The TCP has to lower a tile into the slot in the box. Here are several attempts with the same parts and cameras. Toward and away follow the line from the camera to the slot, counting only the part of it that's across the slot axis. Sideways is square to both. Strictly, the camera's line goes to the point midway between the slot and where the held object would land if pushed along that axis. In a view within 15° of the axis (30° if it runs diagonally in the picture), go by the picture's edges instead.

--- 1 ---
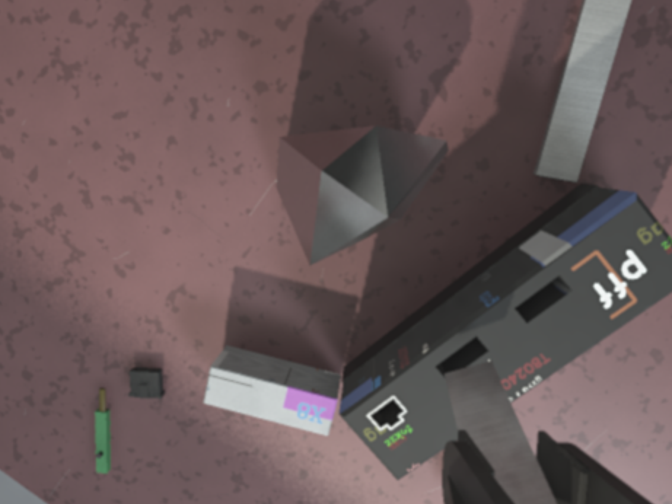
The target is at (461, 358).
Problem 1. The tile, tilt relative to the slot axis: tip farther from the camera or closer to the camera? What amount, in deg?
closer, 2°
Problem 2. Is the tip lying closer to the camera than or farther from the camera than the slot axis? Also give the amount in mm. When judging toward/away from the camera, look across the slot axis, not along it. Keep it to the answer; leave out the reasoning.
farther, 1.8 mm
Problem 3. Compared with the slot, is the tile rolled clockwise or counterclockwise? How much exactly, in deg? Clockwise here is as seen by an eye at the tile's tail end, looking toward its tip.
clockwise, 21°
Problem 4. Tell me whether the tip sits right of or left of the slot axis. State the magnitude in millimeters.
right, 0.5 mm
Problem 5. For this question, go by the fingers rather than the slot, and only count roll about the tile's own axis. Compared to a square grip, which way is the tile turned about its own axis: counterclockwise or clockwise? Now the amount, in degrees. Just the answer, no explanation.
counterclockwise, 21°
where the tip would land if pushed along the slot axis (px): (464, 362)

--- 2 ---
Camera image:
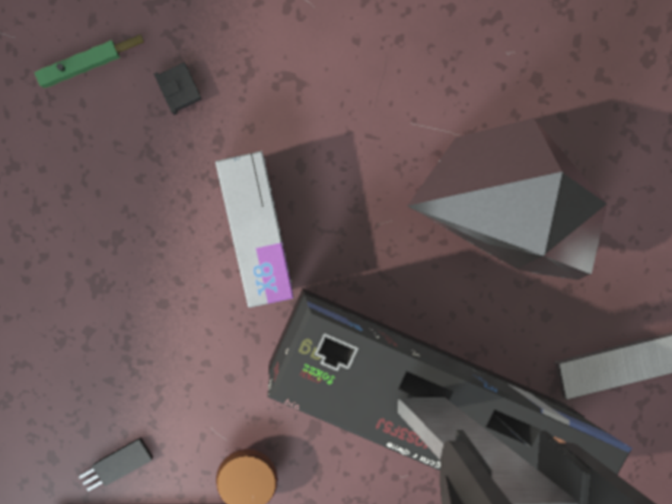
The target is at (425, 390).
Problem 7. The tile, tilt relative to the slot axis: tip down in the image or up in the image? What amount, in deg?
down, 2°
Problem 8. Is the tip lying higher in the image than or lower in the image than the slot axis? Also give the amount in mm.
lower, 4.8 mm
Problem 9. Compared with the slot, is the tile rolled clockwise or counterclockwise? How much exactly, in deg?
counterclockwise, 24°
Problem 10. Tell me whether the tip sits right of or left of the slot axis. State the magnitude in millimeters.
left, 2.0 mm
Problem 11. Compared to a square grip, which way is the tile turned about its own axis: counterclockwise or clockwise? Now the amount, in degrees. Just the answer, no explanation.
0°
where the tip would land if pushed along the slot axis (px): (419, 403)

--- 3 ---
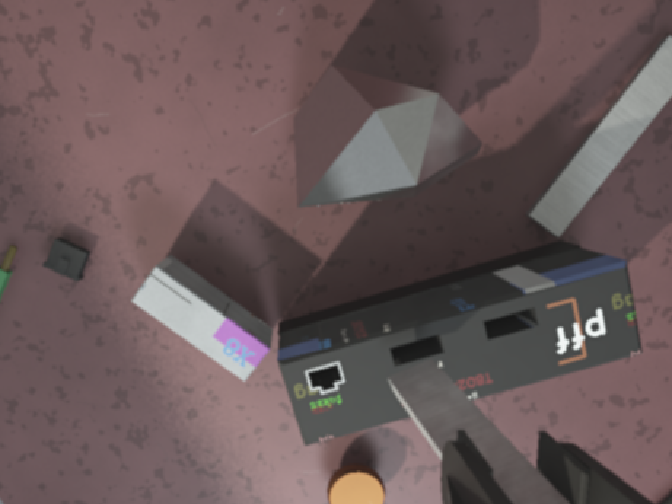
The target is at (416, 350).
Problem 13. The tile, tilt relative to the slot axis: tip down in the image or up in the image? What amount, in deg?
up, 4°
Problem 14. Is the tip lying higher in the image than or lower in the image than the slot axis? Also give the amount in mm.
lower, 5.1 mm
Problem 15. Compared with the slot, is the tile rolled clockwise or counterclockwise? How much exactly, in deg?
counterclockwise, 5°
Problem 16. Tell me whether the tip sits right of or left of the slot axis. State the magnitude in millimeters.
left, 4.0 mm
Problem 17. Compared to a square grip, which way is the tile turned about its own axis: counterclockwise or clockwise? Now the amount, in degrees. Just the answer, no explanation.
counterclockwise, 22°
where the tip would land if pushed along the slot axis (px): (405, 363)

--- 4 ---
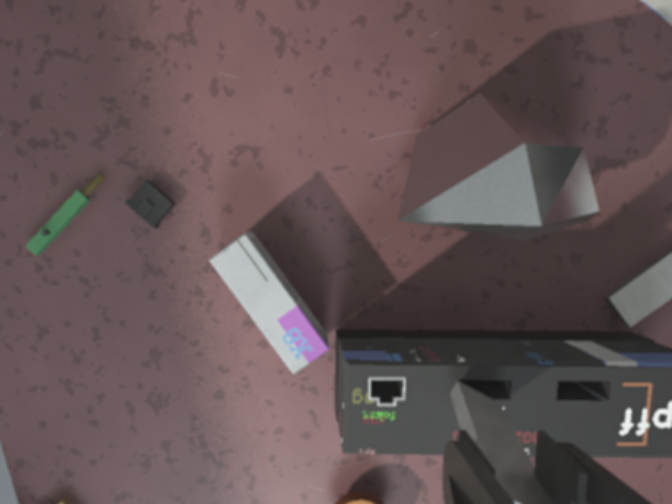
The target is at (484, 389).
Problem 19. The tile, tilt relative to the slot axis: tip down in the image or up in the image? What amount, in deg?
0°
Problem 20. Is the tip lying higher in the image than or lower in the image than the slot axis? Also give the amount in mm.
lower, 1.7 mm
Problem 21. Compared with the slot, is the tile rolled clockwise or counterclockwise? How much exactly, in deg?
clockwise, 27°
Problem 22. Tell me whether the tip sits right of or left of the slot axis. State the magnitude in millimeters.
left, 4.8 mm
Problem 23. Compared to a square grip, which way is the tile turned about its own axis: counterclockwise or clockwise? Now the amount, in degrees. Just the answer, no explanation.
clockwise, 27°
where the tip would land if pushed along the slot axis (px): (471, 394)

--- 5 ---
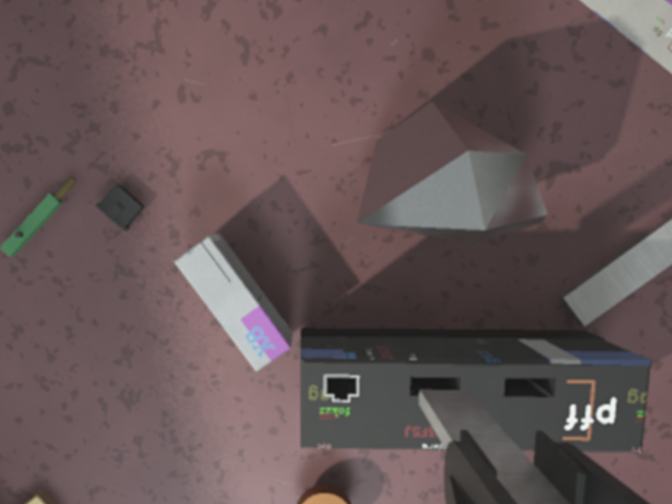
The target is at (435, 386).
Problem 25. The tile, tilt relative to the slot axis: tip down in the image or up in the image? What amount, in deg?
0°
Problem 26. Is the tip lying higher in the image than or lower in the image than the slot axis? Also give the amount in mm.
0.0 mm
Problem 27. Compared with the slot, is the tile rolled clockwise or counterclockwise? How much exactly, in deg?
0°
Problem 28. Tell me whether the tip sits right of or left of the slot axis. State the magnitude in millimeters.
0.0 mm
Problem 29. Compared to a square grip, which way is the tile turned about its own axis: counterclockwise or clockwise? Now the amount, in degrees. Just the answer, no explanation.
0°
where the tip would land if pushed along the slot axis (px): (435, 386)

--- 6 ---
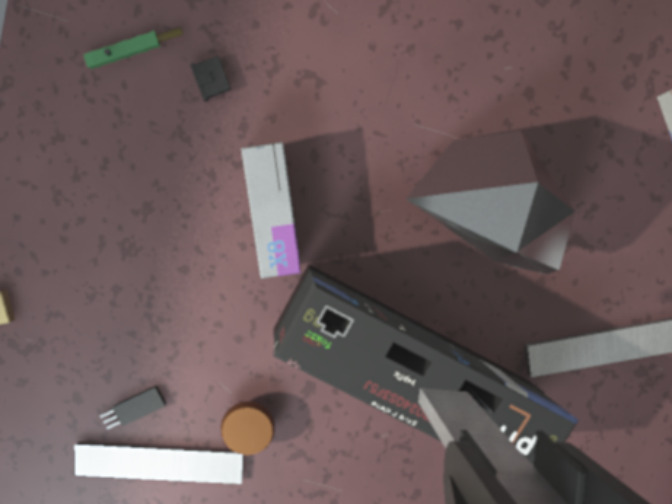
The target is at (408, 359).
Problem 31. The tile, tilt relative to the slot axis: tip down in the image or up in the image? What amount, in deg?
down, 2°
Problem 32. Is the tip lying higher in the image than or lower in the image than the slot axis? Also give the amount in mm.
lower, 2.4 mm
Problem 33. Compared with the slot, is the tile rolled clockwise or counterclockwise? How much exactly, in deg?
counterclockwise, 23°
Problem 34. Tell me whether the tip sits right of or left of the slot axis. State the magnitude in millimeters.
right, 4.0 mm
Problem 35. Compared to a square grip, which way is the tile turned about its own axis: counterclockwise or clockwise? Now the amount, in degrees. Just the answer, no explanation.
clockwise, 5°
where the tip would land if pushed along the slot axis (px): (417, 364)

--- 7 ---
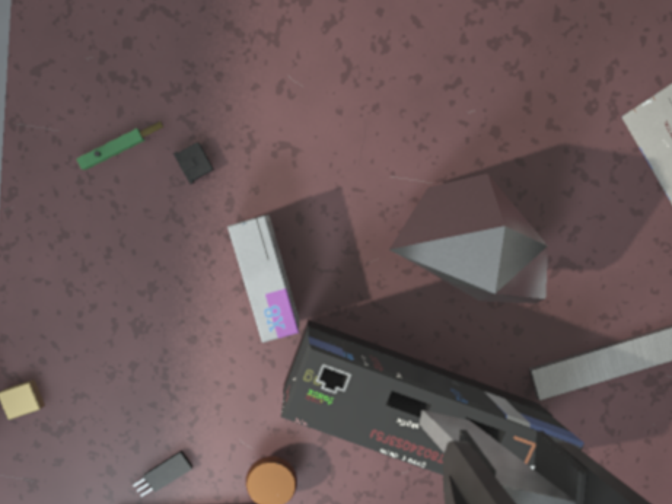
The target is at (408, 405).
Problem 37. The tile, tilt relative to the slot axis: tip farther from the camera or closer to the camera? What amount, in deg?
farther, 7°
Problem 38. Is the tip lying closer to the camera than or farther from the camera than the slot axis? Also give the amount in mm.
closer, 6.5 mm
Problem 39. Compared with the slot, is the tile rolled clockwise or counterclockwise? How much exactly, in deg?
counterclockwise, 8°
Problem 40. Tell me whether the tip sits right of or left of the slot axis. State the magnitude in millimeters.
right, 8.7 mm
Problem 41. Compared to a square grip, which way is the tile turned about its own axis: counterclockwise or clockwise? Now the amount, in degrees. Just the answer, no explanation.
clockwise, 12°
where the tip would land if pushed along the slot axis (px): (418, 383)

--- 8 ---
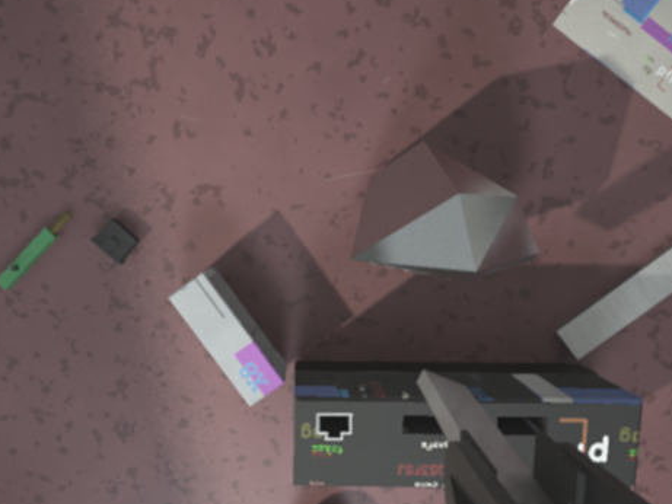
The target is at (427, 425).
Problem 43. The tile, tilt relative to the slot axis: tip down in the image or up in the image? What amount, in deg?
up, 5°
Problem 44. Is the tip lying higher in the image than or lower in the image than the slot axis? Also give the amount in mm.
higher, 19.2 mm
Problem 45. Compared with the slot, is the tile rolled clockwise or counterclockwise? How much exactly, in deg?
clockwise, 22°
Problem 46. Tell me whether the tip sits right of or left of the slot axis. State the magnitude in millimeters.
right, 2.0 mm
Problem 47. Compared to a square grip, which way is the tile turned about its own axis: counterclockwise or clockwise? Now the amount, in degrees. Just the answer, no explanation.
clockwise, 22°
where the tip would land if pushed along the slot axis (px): (434, 376)
